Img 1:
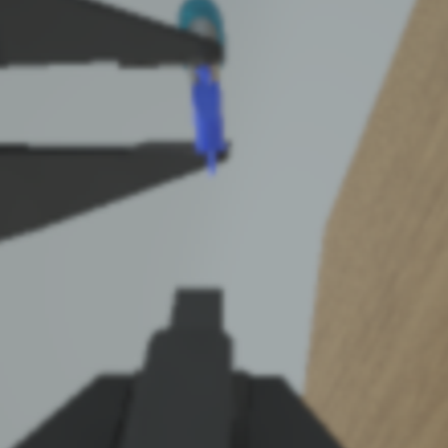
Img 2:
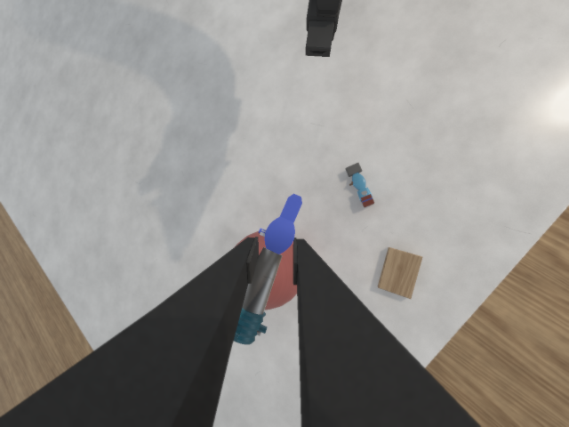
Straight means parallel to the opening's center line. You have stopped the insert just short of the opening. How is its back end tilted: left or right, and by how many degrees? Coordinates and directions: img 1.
Left, 7°
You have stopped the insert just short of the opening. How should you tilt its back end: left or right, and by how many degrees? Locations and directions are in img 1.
Right, 7°
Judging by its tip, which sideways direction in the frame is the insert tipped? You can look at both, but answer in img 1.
Right
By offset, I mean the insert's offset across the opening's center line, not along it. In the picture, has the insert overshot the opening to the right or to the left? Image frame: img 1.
It has overshot to the left.
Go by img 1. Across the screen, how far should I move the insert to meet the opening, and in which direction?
1.2 mm to the right
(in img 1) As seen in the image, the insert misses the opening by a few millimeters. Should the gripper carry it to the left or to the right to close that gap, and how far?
To the right, 1.2 mm
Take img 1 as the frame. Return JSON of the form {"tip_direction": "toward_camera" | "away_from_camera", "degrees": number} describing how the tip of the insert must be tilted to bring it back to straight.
{"tip_direction": "toward_camera", "degrees": 14}
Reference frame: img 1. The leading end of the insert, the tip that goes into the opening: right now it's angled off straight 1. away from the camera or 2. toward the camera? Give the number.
1
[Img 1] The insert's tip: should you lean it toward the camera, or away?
toward
